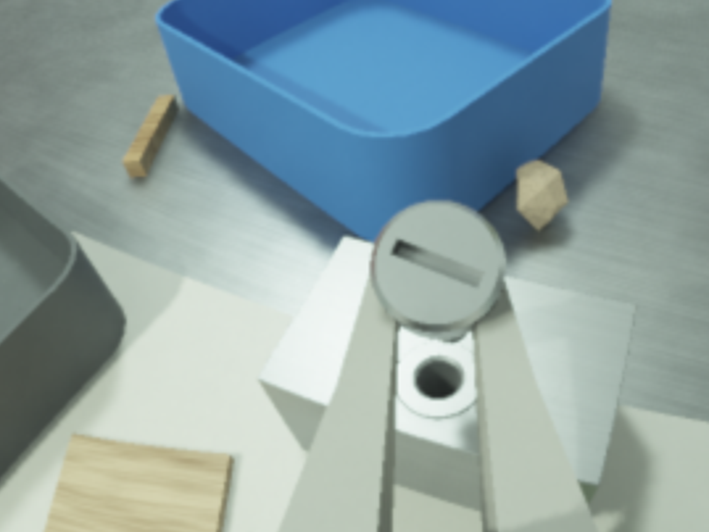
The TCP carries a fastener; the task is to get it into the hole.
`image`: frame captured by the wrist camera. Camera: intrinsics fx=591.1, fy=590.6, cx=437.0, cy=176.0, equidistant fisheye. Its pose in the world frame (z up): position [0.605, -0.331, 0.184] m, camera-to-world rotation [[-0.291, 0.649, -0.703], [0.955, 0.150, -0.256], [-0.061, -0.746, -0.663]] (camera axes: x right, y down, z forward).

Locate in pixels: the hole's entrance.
[438, 377]
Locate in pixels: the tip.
[449, 323]
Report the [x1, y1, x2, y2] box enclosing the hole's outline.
[416, 358, 461, 396]
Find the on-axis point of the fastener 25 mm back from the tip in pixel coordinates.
[444, 301]
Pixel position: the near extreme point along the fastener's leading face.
[452, 344]
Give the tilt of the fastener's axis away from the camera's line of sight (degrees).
9
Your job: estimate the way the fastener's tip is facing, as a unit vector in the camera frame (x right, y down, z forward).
[0.05, 0.39, 0.92]
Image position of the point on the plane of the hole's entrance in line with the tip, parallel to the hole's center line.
[453, 373]
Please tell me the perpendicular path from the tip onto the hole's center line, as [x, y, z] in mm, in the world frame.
[2.1, -3.3, 0.0]
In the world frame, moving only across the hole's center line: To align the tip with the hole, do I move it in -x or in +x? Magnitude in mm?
2.1 mm +x
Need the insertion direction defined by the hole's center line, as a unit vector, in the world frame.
[0.00, 0.00, -1.00]
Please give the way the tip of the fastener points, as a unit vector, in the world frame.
[-0.40, -0.13, -0.91]
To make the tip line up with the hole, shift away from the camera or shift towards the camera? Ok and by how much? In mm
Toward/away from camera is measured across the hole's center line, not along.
0.7 mm towards
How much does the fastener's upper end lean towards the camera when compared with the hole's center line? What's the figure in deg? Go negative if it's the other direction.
25
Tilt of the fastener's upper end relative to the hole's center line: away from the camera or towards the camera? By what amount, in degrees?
25° towards
